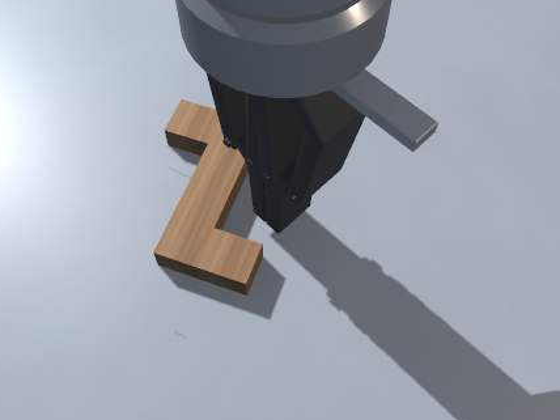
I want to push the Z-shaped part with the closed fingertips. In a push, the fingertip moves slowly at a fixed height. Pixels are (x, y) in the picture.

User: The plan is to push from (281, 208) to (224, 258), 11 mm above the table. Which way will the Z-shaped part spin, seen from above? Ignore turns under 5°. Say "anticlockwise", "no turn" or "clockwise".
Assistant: clockwise
